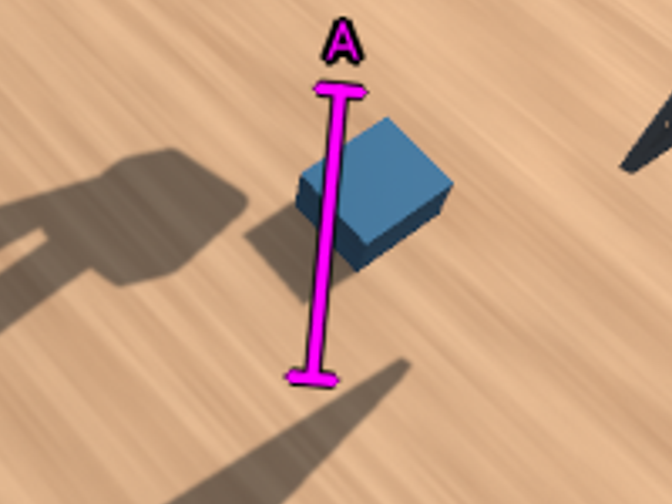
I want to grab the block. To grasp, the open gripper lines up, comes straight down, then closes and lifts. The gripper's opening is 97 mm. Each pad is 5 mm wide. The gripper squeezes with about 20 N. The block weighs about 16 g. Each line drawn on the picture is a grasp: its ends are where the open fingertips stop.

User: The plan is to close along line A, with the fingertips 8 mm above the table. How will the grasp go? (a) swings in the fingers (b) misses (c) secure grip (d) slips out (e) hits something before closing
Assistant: d
